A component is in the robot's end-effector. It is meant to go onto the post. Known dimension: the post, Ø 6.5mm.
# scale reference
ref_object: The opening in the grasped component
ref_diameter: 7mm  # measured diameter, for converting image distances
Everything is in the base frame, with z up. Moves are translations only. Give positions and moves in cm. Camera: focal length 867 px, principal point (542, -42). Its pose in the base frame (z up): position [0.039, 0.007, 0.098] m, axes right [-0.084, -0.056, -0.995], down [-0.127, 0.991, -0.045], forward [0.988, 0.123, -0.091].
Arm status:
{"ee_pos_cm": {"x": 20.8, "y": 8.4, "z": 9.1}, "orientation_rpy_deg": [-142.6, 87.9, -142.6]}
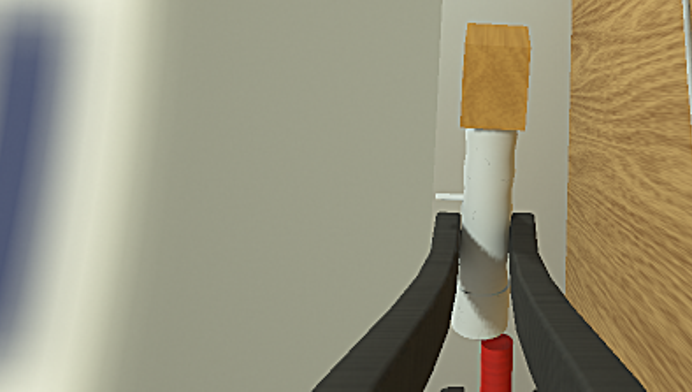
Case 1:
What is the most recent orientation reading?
[-142.6, 87.9, -142.6]
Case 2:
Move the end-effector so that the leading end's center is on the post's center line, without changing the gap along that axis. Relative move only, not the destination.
{"x": -0.3, "y": 0.0, "z": -0.4}
